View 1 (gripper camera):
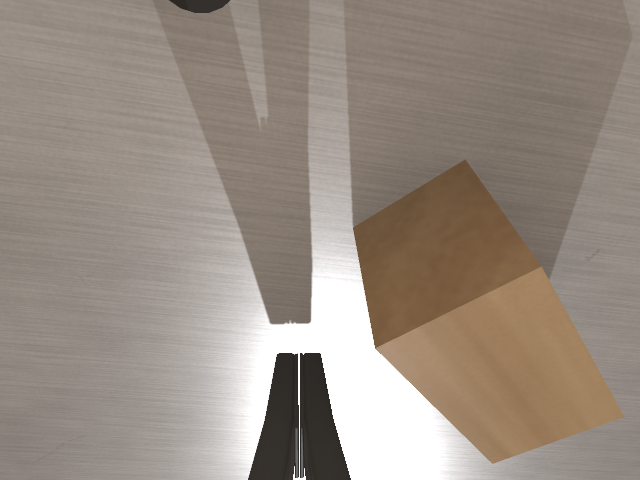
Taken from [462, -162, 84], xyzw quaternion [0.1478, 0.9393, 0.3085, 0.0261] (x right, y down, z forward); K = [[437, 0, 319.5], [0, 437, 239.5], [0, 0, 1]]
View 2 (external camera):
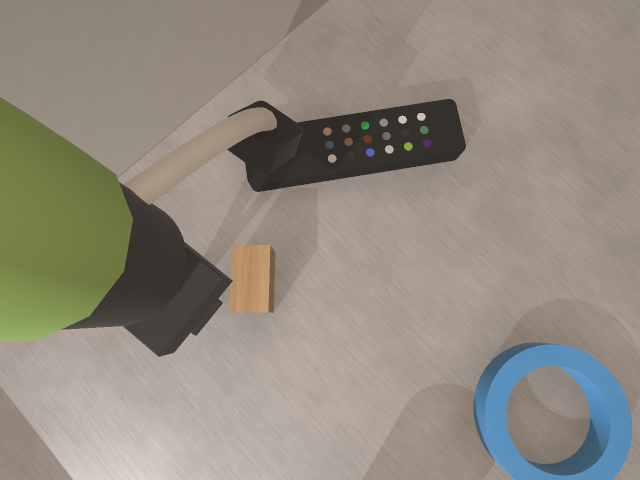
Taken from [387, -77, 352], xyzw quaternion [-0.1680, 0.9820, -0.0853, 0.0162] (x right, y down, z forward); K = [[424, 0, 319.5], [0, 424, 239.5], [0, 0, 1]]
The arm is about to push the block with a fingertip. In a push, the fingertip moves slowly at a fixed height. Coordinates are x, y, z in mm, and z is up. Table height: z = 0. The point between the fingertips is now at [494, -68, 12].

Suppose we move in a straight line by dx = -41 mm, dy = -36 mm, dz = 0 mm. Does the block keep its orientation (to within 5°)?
No

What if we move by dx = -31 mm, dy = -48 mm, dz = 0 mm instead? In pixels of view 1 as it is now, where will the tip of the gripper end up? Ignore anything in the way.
[369, 202]

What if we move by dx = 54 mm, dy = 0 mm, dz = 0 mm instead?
[119, 421]

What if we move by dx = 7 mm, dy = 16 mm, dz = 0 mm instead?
[294, 417]
